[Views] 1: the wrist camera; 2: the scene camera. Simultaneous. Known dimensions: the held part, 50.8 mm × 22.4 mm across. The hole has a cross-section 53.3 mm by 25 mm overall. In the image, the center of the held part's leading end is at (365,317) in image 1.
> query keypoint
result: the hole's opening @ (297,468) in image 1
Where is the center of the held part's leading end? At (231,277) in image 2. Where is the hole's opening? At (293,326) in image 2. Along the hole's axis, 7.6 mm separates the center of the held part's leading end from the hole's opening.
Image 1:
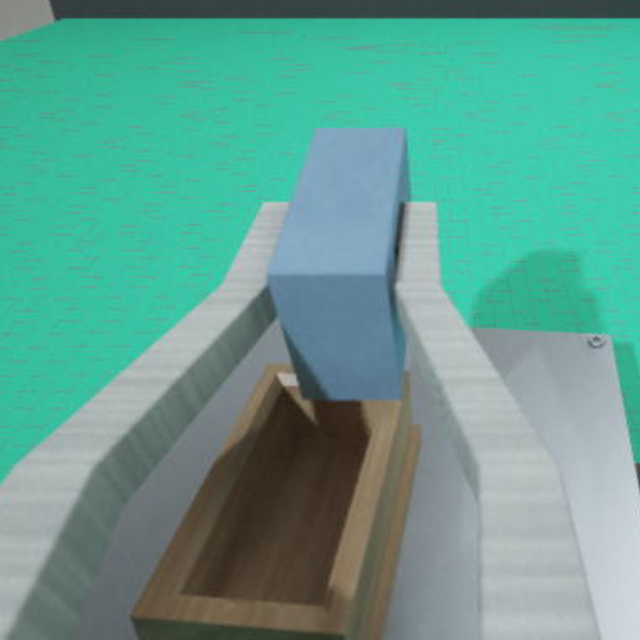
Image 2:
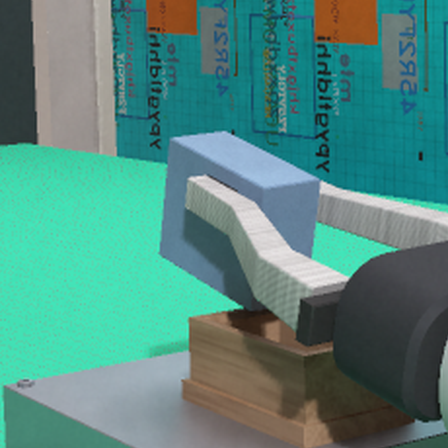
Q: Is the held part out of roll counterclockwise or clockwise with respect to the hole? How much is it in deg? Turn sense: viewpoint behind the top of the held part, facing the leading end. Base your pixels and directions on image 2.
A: Counterclockwise, 4°
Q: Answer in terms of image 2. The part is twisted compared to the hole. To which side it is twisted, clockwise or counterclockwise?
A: Counterclockwise
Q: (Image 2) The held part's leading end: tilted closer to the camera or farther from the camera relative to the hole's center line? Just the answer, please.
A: Farther
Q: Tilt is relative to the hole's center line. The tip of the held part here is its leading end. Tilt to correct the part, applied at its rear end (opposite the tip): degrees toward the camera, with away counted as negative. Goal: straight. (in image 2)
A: -11°
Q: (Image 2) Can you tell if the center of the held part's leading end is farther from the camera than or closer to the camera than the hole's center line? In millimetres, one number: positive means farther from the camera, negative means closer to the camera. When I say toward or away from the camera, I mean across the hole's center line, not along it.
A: +39.0
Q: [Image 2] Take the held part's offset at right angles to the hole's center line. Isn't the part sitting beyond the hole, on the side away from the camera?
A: Yes
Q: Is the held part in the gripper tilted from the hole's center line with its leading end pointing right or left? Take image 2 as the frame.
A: Left
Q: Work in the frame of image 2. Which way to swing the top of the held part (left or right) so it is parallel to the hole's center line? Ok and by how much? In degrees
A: Left, 7°
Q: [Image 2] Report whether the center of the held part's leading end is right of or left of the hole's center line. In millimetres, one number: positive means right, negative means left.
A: -18.9
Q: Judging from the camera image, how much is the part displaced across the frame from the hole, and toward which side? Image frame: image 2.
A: 18.9 mm toward the left
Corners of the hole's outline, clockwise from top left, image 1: (281,378), (383,384), (320,599), (177,587)
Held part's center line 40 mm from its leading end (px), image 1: (345,194)
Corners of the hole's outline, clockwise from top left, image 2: (212,317), (278,306), (378,335), (308,349)
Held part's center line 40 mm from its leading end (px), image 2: (243,161)
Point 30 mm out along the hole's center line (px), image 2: (290,228)
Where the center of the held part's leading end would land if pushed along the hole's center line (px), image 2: (232,301)
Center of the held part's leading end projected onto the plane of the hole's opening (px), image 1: (367,341)
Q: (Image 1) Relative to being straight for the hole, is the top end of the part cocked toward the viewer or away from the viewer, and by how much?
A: Toward the viewer, 12°
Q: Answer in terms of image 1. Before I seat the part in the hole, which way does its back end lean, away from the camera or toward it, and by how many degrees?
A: Toward the camera, by 12 degrees.
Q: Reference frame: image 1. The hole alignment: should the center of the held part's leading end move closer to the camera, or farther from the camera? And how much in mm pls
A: Closer, 38.9 mm
